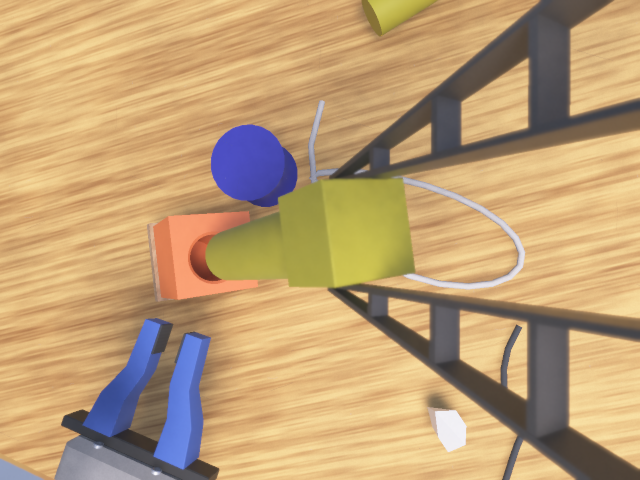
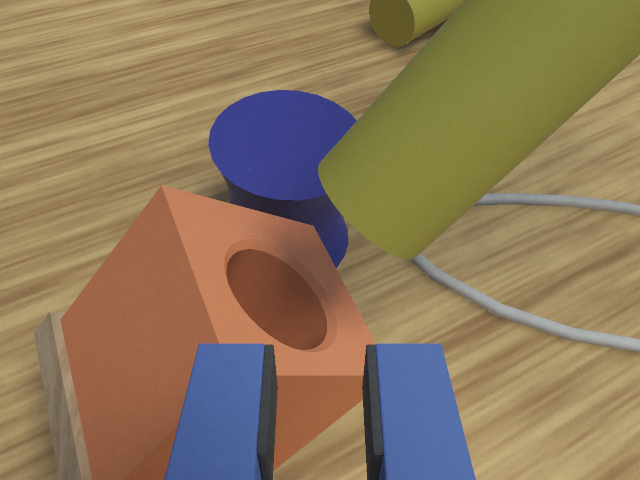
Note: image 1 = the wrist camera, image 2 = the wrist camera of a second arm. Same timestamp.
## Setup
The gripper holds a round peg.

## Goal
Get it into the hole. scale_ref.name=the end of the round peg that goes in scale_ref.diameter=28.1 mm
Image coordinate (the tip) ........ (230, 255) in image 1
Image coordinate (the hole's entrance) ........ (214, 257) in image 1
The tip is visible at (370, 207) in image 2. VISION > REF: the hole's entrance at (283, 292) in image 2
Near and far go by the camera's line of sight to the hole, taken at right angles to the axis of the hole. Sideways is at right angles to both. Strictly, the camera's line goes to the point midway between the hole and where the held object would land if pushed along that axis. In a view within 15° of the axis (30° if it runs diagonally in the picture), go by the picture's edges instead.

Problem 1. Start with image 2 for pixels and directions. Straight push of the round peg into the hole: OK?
Yes. It's lined up and straight, so guide it straight in.
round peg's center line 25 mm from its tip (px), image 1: (246, 252)
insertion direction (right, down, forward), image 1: [-0.51, 0.09, 0.86]
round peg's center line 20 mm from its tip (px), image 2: (438, 138)
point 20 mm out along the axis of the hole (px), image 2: (339, 236)
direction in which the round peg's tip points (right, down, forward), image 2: [-0.63, 0.64, 0.44]
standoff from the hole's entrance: 30.0 mm
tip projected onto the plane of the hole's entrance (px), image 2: (283, 293)
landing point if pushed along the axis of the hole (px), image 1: (214, 258)
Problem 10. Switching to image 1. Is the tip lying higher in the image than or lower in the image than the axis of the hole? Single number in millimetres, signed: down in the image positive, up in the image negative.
0.4
